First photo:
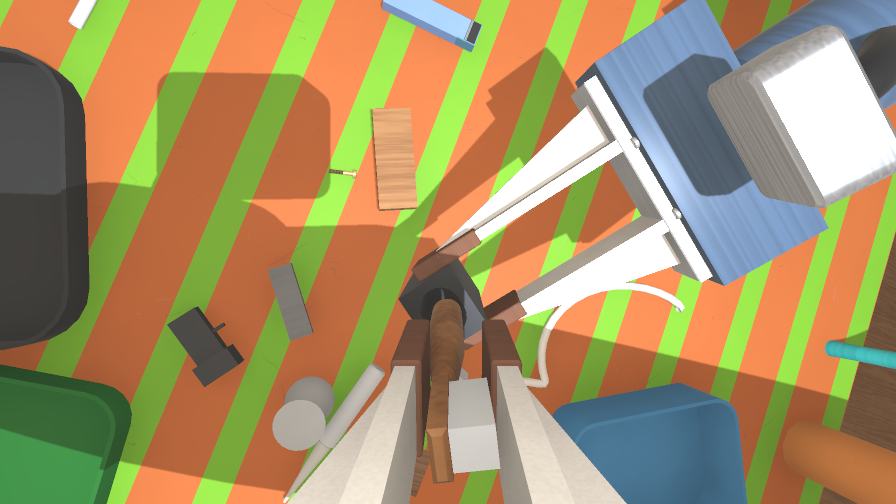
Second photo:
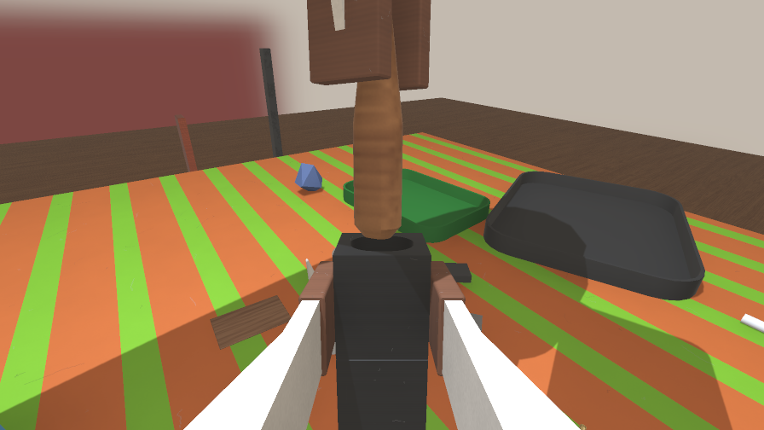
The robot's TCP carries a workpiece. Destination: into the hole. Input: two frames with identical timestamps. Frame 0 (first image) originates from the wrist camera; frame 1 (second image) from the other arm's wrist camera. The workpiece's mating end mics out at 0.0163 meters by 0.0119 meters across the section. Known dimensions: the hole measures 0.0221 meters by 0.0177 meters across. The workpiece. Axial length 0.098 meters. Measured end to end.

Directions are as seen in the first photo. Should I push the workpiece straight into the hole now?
No. Turn the workpiece 26° anticlockwise, as seen from its rear end. Then push it straight in.
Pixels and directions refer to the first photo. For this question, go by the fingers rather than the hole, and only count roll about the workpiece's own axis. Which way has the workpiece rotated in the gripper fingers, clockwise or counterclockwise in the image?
Counterclockwise
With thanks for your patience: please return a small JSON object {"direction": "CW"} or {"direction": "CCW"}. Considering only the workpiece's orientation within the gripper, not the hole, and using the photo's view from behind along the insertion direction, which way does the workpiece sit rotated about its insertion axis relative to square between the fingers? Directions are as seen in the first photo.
{"direction": "CCW"}
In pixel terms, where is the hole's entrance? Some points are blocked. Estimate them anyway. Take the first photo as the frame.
(443, 312)
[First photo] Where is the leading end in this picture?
(447, 315)
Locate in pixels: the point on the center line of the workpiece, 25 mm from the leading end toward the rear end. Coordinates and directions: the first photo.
(446, 334)
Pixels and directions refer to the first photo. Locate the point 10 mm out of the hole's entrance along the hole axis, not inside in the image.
(442, 318)
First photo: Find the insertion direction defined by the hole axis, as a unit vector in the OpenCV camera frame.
[0.02, -0.13, 0.99]
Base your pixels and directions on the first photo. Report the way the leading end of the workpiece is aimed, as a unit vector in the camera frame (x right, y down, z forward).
[0.01, -0.12, 0.99]
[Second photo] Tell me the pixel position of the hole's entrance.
(382, 243)
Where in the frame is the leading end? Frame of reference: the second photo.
(377, 235)
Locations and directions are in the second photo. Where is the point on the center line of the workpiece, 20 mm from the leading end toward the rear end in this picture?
(377, 176)
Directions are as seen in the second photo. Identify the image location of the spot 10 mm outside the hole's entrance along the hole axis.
(382, 214)
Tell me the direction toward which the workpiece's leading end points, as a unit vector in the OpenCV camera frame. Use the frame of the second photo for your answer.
[0.00, 0.97, 0.22]
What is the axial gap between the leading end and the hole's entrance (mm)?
3
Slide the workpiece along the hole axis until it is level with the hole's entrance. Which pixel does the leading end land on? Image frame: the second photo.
(377, 244)
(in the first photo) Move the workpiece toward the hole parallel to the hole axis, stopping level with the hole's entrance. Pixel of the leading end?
(447, 313)
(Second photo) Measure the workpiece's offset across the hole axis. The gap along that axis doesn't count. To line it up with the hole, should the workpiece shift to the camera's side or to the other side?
the other side
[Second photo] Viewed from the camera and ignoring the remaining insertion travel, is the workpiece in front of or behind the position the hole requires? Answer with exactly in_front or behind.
in_front
